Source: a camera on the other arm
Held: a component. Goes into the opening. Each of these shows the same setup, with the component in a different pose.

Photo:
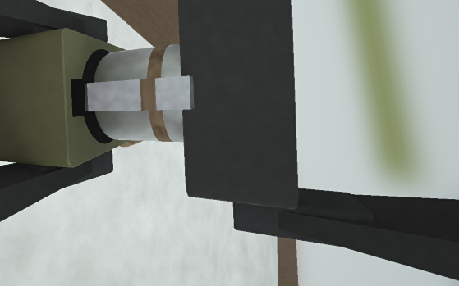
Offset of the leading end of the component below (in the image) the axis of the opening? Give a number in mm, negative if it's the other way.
0.0

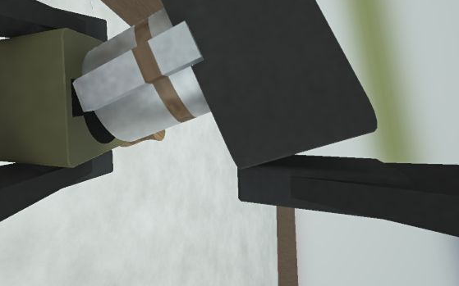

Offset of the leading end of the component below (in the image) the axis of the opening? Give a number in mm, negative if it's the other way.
0.0

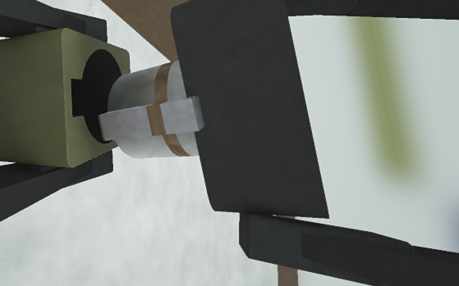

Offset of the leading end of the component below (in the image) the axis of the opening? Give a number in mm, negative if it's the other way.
+7.3

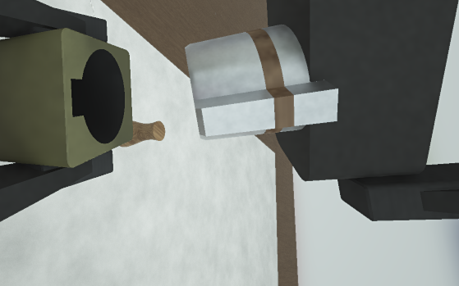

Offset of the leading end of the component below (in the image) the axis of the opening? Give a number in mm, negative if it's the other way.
+0.1

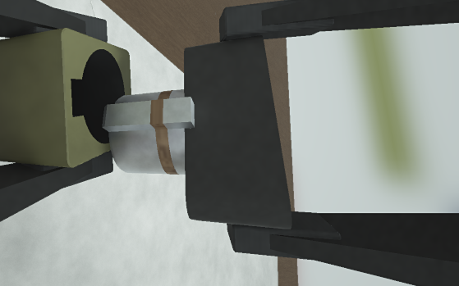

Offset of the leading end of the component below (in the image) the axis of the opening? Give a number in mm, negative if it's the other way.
+14.0

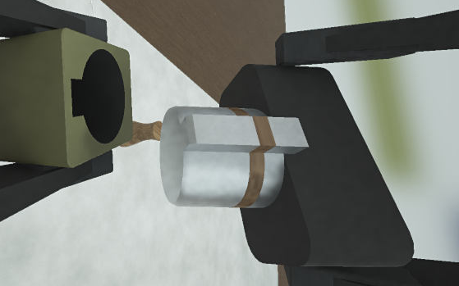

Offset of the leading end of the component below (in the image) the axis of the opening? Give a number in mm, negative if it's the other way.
+19.0
